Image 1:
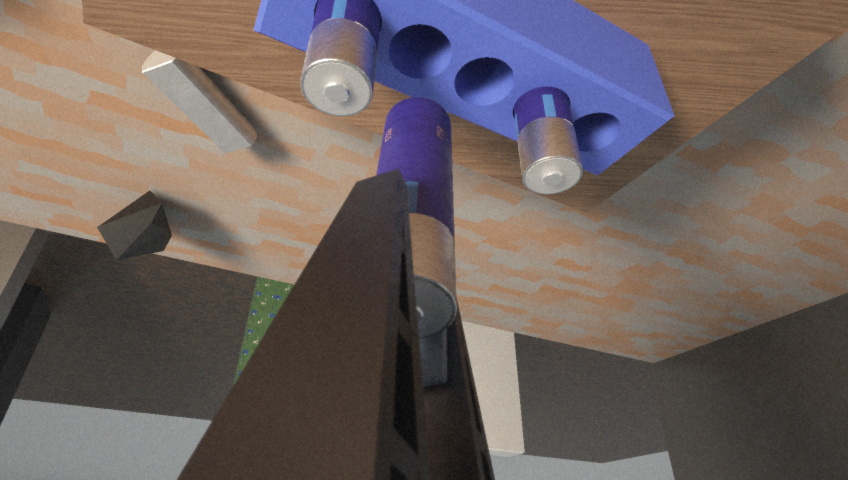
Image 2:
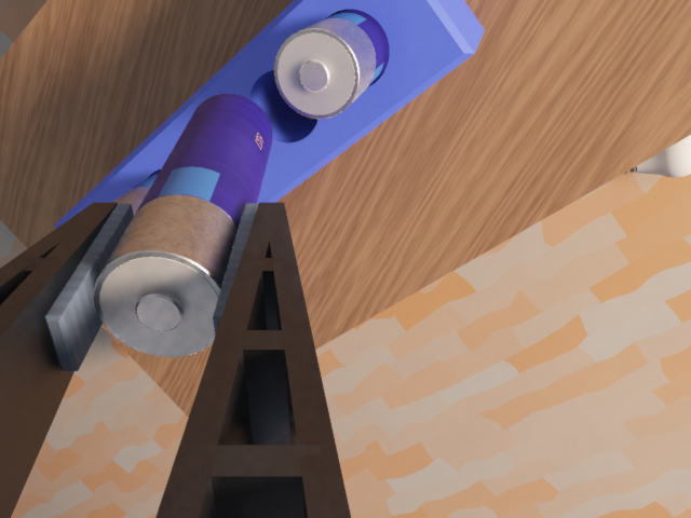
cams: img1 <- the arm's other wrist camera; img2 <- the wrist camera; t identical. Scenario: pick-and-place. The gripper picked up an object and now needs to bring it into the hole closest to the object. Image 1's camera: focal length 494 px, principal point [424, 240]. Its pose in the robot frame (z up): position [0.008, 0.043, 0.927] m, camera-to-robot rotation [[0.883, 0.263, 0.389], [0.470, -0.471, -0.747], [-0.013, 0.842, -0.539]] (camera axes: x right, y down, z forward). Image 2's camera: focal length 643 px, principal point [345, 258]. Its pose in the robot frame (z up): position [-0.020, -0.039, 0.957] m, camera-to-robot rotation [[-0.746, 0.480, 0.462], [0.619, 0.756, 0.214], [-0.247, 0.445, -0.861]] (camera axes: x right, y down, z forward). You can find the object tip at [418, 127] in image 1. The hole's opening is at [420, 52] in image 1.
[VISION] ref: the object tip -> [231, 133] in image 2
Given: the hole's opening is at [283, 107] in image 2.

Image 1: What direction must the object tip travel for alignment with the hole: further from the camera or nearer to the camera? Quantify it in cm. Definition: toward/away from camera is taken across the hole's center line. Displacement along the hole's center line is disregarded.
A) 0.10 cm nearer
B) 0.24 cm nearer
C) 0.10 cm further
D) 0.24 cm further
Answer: B
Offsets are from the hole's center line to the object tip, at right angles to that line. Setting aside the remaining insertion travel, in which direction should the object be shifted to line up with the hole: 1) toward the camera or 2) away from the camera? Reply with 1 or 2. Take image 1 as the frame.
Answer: 1
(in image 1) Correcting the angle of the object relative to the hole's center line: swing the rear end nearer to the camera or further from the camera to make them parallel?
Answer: Further
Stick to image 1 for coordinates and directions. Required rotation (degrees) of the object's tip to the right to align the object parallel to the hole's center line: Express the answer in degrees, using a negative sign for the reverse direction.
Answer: -1.2
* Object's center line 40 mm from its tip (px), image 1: [411, 220]
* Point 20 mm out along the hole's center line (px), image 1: [419, 98]
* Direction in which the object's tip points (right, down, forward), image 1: [0.03, -0.67, 0.74]
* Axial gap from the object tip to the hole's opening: 2.90 cm
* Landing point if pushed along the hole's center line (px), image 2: [276, 102]
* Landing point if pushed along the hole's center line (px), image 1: [419, 59]
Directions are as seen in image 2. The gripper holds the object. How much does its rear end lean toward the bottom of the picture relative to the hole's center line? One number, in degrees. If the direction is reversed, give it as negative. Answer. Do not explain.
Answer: +5.0
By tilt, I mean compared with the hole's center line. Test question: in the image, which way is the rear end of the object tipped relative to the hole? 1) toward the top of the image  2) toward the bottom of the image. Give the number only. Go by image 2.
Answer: 2
